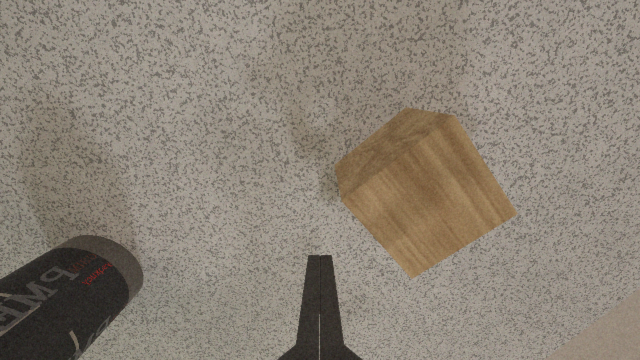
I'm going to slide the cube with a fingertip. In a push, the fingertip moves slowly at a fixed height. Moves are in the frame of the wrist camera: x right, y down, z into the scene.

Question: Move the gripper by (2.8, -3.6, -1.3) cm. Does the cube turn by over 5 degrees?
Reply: Yes.

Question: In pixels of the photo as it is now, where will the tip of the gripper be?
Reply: (378, 198)
